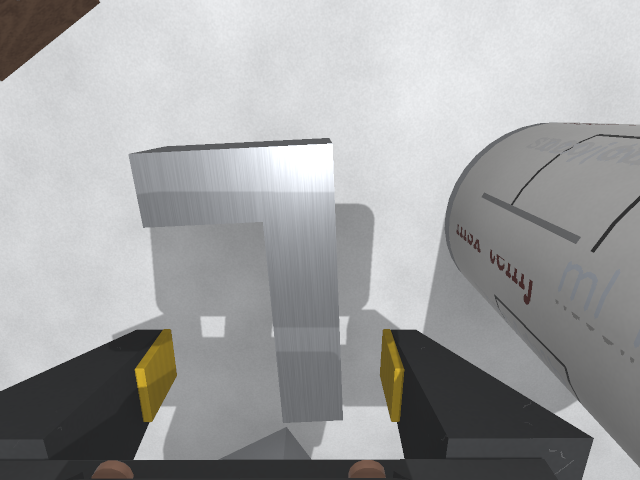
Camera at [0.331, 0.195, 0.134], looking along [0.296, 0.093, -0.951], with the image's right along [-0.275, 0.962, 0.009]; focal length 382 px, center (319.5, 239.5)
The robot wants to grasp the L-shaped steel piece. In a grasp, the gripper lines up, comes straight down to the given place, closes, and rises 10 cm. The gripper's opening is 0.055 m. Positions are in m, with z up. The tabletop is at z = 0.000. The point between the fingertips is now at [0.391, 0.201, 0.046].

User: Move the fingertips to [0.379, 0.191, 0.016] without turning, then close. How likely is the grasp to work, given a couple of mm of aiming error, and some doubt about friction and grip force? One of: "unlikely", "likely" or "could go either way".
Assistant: likely
